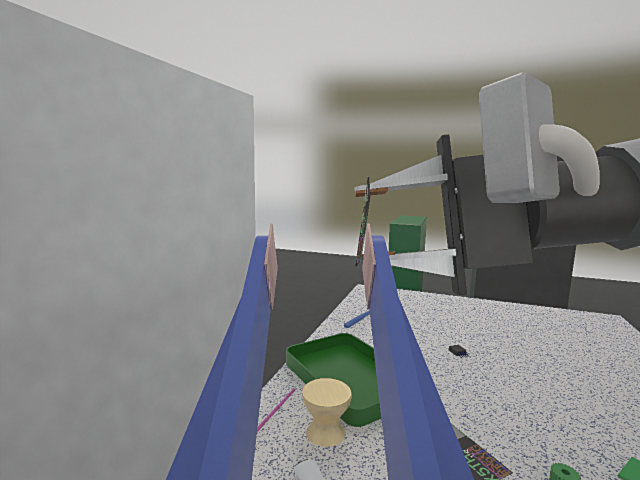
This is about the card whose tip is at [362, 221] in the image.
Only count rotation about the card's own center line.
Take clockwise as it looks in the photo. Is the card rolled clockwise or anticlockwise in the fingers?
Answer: Clockwise
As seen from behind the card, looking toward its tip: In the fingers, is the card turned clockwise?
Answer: No
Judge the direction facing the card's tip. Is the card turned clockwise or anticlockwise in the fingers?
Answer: Clockwise
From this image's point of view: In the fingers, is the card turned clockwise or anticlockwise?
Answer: Clockwise
